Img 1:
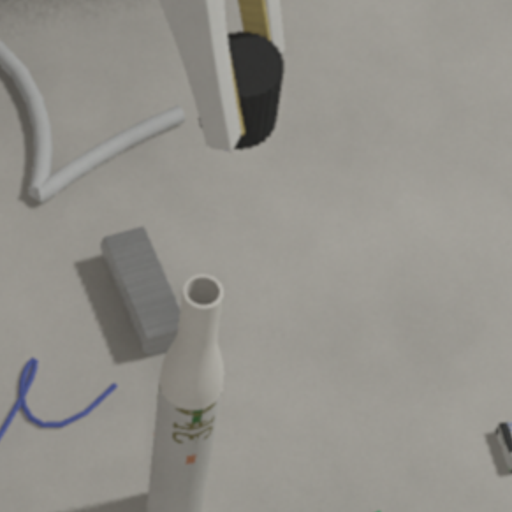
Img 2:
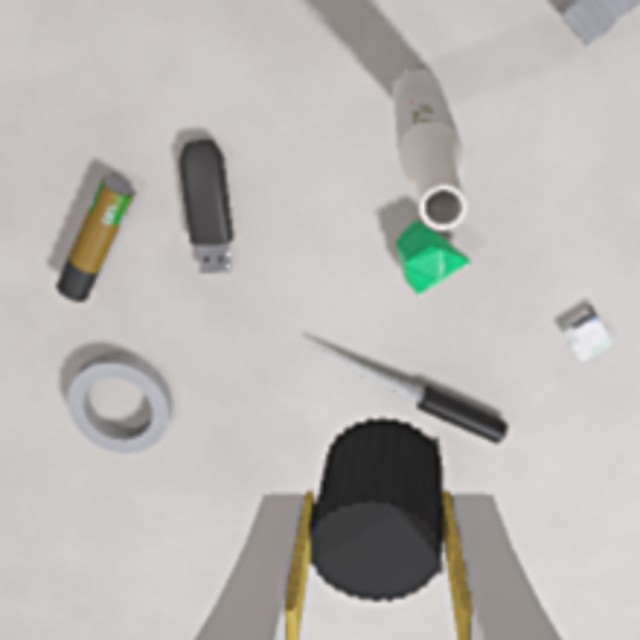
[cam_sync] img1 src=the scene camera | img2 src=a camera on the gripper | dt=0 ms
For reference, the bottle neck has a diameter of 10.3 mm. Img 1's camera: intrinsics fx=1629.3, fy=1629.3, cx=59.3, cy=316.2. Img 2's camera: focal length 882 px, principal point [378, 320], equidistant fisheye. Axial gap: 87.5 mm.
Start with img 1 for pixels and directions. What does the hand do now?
Swing the grasped lid's back end 4 deg farther from the camera, pivoting on its leading end. Move the grasped lid 2.4 mm left and 14.9 mm farther from the camera. Then slide it straight on.
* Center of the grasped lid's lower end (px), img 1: [237, 117]
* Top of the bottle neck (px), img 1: [203, 291]
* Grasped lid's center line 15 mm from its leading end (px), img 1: [242, 72]
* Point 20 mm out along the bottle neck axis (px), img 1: [209, 246]
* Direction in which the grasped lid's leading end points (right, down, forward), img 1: [0.03, 0.48, 0.88]
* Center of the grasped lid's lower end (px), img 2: [384, 466]
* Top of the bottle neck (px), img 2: [443, 207]
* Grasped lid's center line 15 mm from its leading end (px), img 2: [376, 539]
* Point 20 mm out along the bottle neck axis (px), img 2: [450, 240]
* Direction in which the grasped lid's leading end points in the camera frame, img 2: [0.07, -0.44, 0.90]
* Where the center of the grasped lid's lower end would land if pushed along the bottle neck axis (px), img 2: [380, 234]
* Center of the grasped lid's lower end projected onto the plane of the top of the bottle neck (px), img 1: [205, 342]
